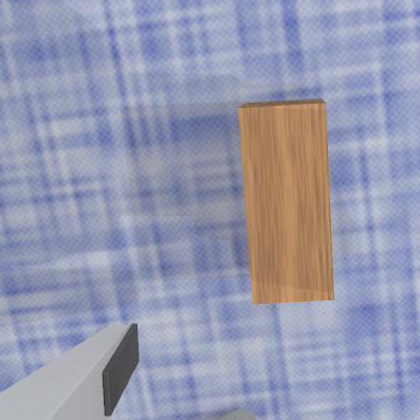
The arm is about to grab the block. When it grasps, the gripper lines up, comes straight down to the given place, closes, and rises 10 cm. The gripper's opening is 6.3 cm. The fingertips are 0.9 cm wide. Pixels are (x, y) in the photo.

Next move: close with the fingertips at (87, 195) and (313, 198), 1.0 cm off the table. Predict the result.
A finger hits the block on the way in.
